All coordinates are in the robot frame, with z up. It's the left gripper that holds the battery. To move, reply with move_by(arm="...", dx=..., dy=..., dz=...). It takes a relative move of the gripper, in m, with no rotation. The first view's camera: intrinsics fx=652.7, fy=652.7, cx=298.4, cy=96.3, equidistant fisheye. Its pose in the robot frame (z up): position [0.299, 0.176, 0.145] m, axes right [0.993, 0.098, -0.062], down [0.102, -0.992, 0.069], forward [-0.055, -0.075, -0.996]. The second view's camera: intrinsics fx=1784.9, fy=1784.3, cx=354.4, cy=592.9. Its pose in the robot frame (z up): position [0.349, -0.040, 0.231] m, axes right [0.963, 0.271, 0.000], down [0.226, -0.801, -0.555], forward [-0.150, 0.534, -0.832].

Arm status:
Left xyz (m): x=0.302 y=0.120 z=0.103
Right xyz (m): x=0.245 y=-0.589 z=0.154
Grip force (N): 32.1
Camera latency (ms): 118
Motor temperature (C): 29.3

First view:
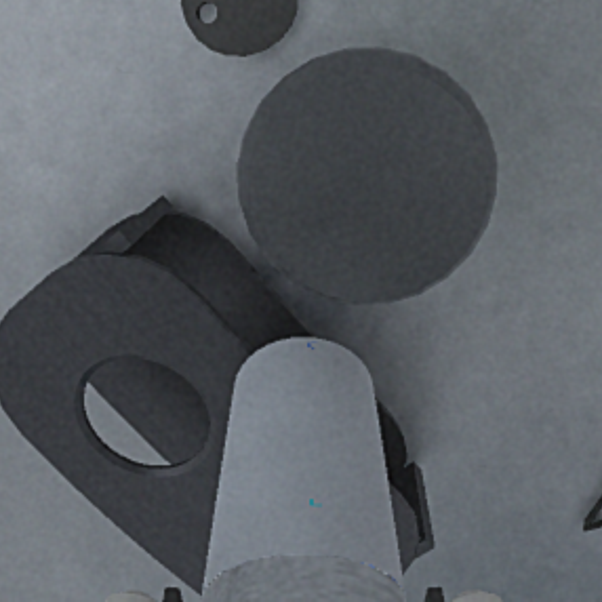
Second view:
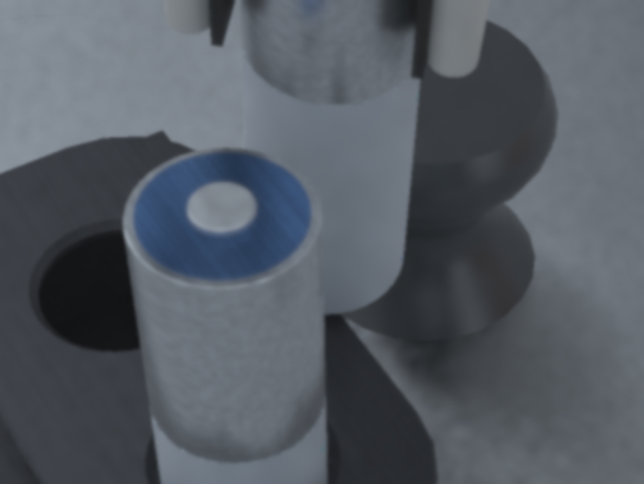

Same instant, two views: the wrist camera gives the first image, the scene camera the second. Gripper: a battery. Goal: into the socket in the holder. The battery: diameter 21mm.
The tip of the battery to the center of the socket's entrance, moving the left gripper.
move_by(arm="left", dx=-0.026, dy=-0.011, dz=-0.002)

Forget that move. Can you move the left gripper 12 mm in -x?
move_by(arm="left", dx=-0.012, dy=0.000, dz=0.000)

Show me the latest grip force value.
32.1 N
